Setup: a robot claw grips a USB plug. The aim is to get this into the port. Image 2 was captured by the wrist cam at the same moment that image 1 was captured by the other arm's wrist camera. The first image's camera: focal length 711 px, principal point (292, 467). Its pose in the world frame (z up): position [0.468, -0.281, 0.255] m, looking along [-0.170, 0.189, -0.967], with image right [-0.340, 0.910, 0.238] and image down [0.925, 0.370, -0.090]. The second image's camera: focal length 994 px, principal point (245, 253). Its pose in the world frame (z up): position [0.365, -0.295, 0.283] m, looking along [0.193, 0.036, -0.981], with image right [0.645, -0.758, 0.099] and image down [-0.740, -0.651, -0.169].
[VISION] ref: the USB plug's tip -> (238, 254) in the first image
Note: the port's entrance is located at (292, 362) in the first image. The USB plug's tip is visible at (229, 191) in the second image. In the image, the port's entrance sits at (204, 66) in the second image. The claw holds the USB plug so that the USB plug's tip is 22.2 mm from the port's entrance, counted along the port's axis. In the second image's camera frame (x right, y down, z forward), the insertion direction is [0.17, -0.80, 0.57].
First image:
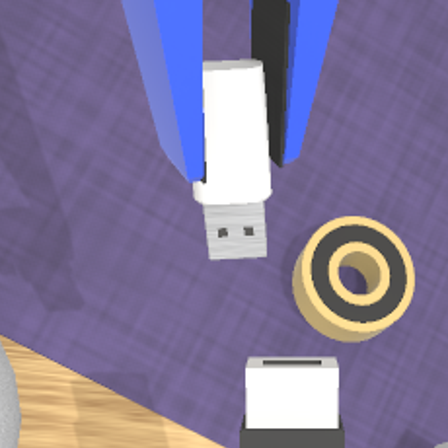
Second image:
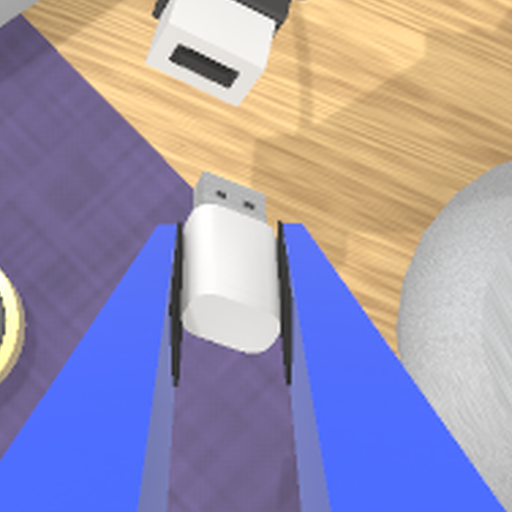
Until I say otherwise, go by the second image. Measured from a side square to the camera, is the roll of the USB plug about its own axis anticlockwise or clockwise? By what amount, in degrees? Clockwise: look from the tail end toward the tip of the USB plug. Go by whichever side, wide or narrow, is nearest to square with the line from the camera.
Clockwise, 26 degrees
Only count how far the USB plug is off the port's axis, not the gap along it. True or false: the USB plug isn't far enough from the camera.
False
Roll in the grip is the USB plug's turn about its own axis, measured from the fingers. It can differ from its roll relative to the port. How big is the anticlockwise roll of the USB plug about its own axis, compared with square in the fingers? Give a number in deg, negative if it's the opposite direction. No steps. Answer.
-26
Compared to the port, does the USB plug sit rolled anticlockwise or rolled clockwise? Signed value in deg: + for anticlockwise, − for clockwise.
1
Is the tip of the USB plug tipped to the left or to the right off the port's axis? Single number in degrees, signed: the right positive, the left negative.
-7
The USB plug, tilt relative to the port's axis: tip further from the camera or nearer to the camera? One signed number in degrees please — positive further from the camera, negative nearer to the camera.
19
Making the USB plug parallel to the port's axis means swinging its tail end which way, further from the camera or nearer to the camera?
Further
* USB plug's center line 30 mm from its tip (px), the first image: (223, 96)
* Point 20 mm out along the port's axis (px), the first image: (292, 266)
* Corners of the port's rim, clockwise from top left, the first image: (263, 360), (320, 360), (321, 364), (262, 364)
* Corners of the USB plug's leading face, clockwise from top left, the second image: (204, 169), (265, 193), (254, 212), (193, 188)
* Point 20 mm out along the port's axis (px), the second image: (181, 146)
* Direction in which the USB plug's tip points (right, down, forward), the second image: [-0.02, -0.62, 0.79]
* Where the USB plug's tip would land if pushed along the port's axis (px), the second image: (250, 101)
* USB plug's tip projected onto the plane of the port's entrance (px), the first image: (241, 359)
